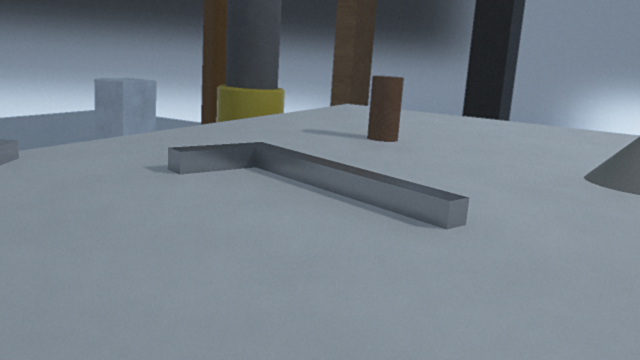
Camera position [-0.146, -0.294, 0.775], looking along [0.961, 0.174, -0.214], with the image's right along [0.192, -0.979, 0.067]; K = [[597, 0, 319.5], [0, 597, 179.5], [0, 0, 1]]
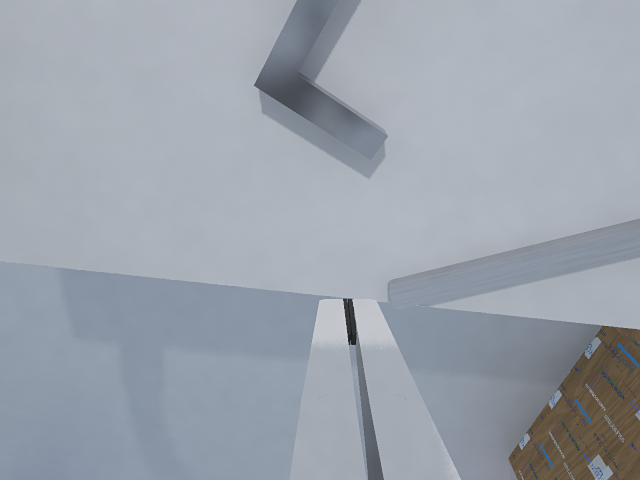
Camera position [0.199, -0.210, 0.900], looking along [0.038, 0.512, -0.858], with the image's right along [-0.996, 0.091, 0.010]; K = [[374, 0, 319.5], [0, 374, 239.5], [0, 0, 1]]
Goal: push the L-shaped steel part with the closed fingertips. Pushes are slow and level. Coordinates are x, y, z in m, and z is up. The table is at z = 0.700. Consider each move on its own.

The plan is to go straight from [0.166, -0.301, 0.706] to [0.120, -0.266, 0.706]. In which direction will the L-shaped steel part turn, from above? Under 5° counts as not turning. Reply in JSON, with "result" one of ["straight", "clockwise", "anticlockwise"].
{"result": "clockwise"}

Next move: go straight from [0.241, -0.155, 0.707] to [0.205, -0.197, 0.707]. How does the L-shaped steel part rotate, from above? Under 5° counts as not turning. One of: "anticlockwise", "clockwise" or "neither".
neither

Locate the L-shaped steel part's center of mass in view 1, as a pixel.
[304, 172]
